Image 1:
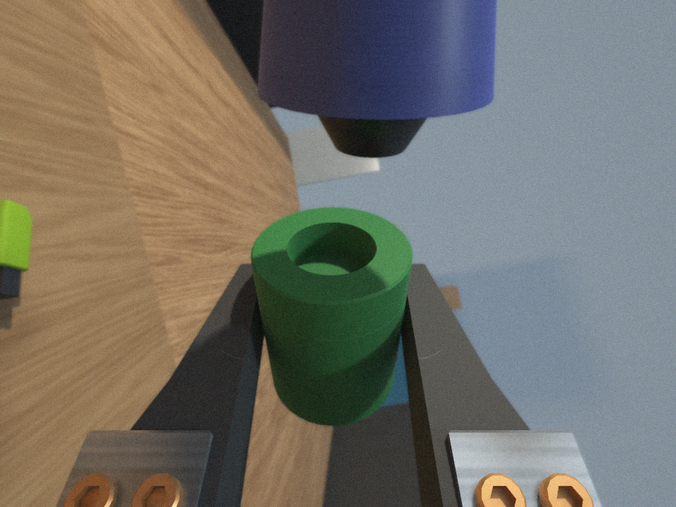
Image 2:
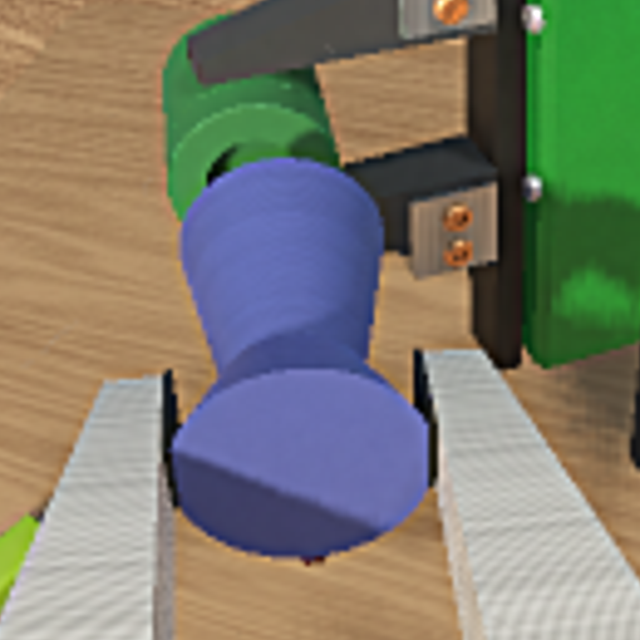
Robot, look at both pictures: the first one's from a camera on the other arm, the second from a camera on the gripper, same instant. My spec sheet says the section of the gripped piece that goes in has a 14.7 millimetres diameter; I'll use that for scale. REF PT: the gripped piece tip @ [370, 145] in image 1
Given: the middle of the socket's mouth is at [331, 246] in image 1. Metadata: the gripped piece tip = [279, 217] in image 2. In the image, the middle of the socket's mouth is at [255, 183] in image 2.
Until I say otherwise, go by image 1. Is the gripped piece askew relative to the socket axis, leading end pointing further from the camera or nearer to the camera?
Nearer
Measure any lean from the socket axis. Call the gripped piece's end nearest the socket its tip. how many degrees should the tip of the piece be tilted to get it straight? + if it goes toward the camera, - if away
-3°
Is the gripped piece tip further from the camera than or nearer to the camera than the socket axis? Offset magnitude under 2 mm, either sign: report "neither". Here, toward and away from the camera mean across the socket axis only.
Nearer
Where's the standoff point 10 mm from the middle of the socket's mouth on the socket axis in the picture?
[331, 195]
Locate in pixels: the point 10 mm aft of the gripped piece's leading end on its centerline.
[374, 65]
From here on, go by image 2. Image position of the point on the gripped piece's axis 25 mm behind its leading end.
[288, 323]
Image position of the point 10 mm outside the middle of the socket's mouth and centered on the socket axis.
[260, 217]
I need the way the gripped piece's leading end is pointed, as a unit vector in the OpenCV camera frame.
[-0.06, -0.61, 0.79]
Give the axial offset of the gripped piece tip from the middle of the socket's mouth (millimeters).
19.3
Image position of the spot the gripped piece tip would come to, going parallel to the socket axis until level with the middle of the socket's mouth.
[267, 151]
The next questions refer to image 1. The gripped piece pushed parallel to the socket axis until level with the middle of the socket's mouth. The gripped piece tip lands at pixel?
[364, 255]
